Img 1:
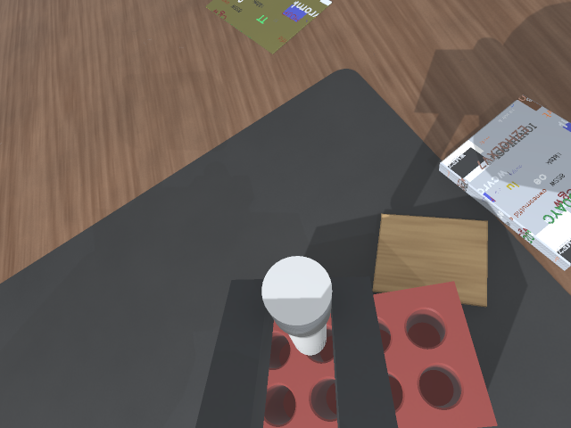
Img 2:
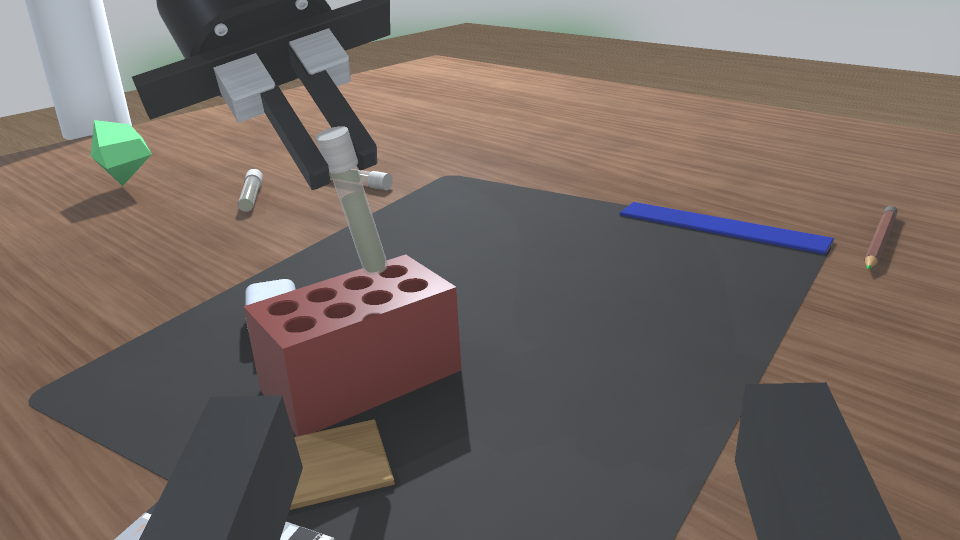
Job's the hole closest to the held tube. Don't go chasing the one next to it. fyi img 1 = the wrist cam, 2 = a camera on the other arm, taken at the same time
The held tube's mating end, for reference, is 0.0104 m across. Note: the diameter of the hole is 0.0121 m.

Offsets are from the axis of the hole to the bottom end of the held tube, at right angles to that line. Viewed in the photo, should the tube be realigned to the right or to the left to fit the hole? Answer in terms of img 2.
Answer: Left
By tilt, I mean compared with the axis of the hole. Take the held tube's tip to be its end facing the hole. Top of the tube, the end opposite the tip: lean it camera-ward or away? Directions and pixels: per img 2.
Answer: Away
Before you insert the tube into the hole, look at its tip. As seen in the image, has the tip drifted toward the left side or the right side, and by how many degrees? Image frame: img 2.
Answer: The right side, 10 degrees
